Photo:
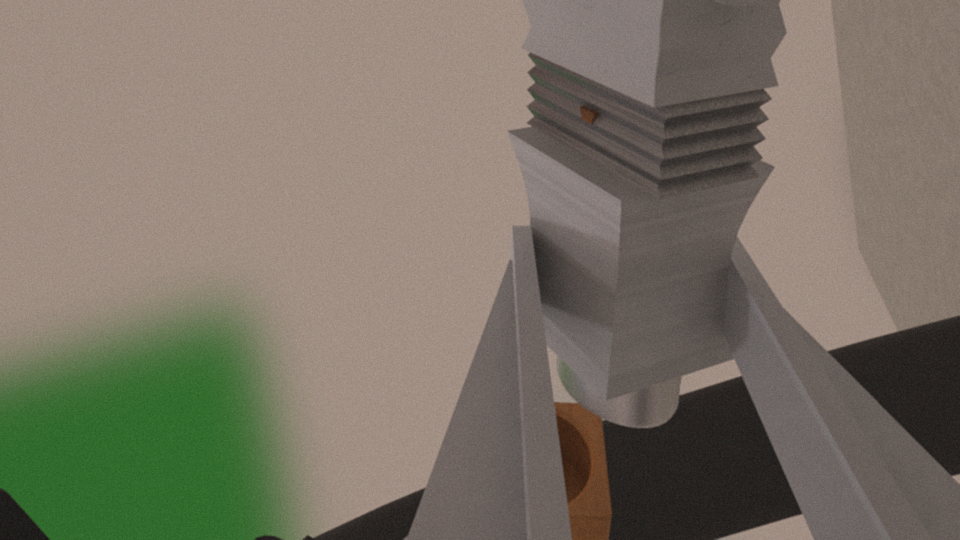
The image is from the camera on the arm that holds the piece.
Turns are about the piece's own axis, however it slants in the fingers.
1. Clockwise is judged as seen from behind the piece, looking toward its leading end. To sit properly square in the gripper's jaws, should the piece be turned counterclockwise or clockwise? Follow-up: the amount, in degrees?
27° clockwise

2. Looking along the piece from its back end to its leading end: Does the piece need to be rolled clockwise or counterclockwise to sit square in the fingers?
Clockwise

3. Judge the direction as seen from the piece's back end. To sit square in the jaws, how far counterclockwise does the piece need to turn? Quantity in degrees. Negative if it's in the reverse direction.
-27
